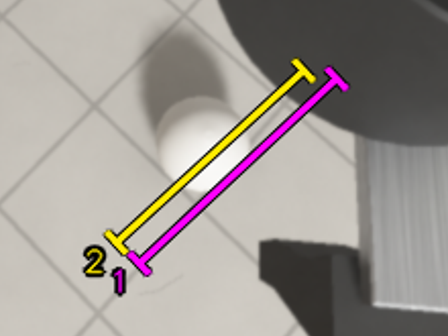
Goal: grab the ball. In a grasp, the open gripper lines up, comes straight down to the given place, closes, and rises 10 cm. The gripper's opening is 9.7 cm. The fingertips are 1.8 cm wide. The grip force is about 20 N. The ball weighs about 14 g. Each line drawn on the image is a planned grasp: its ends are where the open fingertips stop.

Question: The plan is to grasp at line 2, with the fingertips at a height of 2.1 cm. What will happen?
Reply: It's held firmly, and lifts cleanly.
